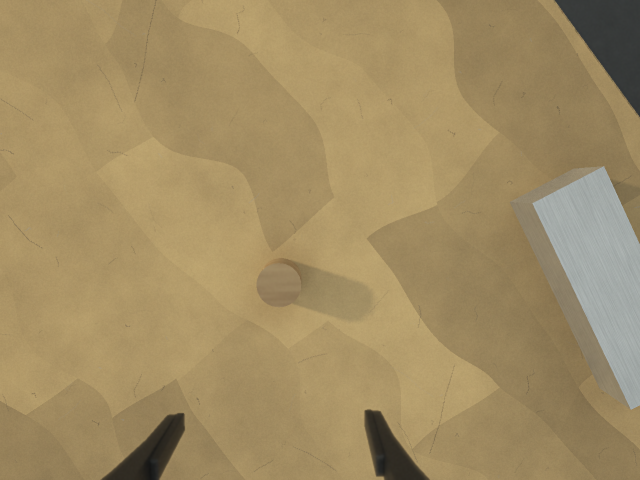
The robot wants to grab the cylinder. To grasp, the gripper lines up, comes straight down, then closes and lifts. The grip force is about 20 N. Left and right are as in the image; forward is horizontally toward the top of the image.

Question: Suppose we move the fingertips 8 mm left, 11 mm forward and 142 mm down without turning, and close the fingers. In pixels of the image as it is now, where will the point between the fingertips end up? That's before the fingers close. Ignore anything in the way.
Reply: (277, 282)

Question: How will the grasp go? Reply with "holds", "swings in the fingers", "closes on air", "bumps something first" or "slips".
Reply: holds
